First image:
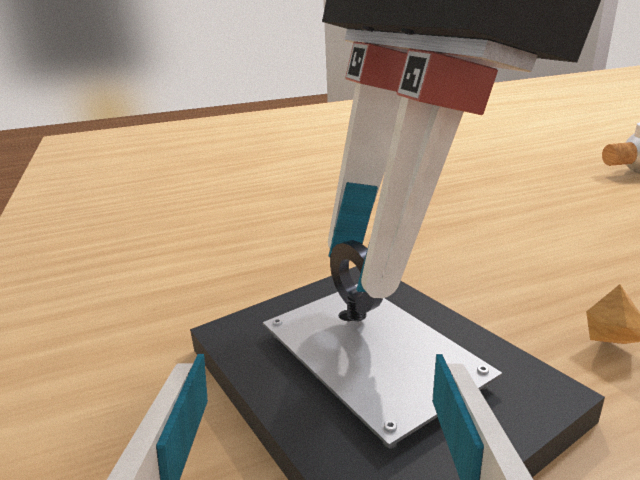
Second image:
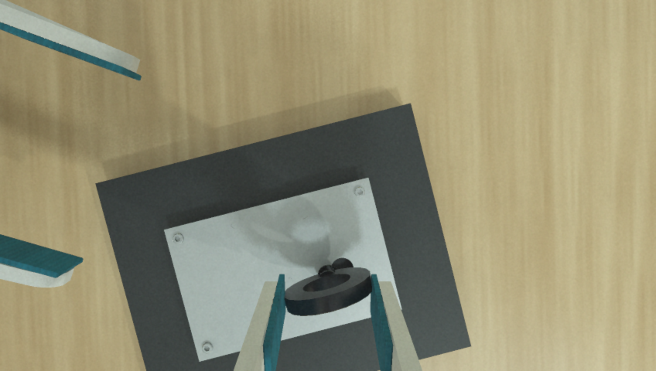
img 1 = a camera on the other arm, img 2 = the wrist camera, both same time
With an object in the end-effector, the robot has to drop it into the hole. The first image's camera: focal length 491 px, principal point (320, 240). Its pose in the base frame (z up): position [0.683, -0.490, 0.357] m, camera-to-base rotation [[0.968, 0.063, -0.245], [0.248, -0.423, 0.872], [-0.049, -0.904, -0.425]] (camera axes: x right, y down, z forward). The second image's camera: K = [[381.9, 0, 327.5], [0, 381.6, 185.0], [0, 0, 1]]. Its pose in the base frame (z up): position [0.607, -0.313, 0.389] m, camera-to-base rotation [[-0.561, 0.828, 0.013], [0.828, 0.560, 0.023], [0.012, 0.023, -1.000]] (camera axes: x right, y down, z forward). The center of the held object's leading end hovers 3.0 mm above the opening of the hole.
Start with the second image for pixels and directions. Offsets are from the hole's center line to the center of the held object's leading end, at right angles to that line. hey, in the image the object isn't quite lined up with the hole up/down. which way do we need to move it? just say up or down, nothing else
up

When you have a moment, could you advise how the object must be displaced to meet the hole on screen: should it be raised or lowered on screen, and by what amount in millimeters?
Raised, 2.0 mm

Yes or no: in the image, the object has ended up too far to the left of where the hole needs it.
Yes

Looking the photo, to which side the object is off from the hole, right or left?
Left

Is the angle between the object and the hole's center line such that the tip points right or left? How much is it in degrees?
0.7° right

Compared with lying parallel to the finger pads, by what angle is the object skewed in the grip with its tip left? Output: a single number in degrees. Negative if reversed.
0.0
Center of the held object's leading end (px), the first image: (356, 316)
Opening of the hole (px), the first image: (348, 315)
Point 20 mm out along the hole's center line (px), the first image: (347, 281)
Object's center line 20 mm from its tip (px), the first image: (356, 281)
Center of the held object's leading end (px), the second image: (328, 275)
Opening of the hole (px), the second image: (342, 269)
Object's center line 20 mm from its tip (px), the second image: (328, 287)
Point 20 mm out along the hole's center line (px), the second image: (344, 281)
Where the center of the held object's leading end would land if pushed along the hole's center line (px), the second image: (328, 273)
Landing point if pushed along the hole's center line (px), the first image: (357, 321)

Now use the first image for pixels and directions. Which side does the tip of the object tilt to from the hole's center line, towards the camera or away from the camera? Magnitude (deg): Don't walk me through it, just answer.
0.8° away

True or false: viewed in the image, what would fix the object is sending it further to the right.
False

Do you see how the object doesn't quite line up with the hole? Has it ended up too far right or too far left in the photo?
It's ended up too far right.
